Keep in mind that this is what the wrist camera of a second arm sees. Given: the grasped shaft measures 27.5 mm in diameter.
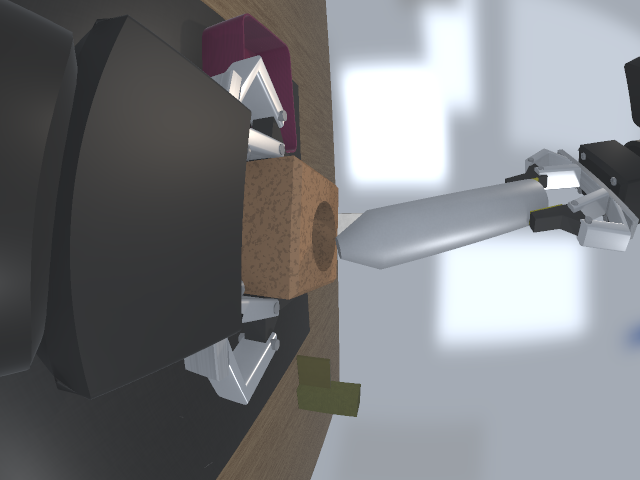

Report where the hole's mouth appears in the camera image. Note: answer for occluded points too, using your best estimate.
[325, 236]
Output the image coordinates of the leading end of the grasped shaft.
[338, 248]
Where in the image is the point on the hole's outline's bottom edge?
[324, 271]
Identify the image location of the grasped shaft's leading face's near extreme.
[339, 247]
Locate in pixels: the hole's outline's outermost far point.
[335, 237]
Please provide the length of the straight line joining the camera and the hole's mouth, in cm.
11.6 cm
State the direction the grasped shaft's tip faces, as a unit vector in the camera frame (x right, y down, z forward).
[-0.97, 0.22, -0.08]
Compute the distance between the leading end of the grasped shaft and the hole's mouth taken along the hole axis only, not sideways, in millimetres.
5 mm
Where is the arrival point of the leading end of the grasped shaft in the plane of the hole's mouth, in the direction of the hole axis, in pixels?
[328, 247]
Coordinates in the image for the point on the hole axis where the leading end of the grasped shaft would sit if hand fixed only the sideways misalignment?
[335, 236]
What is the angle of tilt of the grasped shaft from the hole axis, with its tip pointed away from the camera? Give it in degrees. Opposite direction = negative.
-25
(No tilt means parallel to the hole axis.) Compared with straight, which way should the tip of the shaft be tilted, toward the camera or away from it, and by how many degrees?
Away from the camera, 25°
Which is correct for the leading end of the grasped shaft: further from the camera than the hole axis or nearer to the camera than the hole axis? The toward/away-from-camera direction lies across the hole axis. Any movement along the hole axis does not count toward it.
further
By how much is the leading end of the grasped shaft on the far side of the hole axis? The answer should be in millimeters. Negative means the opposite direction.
5
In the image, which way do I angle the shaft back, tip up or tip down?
Tip up
